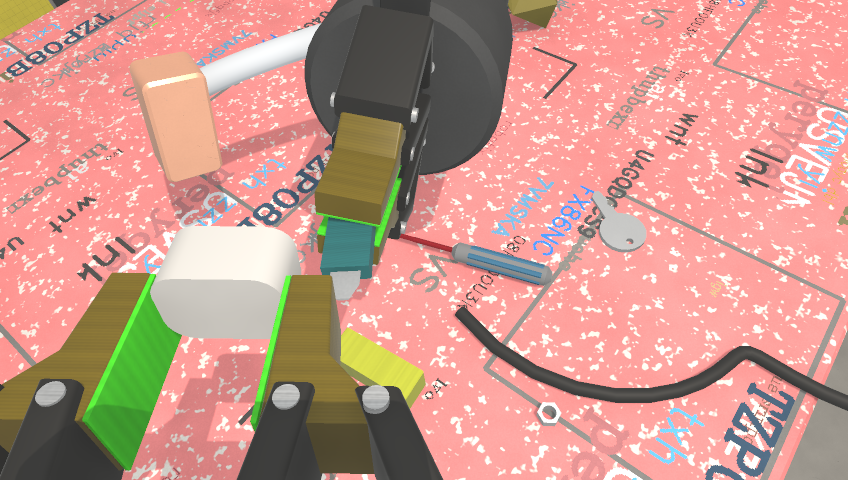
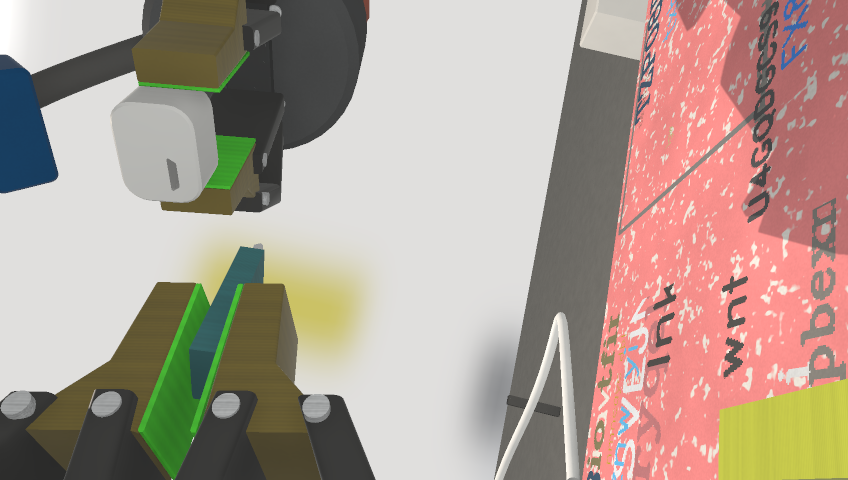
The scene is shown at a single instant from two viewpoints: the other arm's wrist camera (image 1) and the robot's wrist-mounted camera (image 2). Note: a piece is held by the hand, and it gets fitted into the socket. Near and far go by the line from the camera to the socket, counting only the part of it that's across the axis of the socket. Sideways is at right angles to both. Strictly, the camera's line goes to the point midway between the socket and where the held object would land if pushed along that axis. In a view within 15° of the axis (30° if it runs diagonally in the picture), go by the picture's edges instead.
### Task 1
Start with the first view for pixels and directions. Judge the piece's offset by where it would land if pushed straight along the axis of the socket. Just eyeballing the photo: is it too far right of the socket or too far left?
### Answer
It's too far right.
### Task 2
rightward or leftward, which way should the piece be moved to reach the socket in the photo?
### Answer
leftward
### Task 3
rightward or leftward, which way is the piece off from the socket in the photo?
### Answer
rightward
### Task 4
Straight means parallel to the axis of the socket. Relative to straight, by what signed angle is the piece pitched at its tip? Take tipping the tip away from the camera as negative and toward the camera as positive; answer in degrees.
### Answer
-2°
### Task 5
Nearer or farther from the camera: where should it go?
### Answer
nearer
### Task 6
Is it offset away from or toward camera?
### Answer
Away
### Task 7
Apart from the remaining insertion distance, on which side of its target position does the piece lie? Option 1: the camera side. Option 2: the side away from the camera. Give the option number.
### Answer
2
